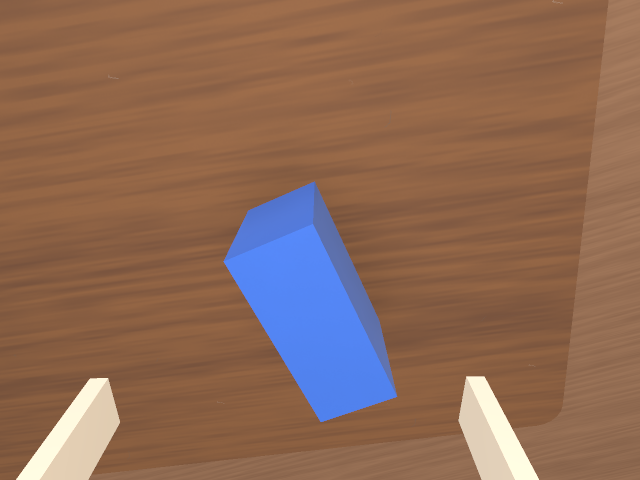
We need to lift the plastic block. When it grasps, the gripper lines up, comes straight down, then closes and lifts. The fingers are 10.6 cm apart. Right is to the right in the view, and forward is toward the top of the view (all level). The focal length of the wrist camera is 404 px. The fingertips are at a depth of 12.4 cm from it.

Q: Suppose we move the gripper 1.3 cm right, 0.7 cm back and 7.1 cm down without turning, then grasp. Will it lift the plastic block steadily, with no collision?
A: Yes

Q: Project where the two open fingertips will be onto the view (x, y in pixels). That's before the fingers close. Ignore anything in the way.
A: (215, 297) and (439, 296)

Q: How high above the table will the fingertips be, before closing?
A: 3.4 cm

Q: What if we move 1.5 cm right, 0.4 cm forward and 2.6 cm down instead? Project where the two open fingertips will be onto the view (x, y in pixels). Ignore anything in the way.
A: (187, 337) and (481, 335)

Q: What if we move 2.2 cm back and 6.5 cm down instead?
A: (187, 332) and (411, 330)

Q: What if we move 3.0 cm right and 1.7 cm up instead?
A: (196, 449) and (594, 447)

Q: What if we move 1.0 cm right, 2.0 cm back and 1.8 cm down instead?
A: (175, 404) and (464, 403)

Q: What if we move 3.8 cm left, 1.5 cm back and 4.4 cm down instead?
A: (80, 347) and (332, 346)
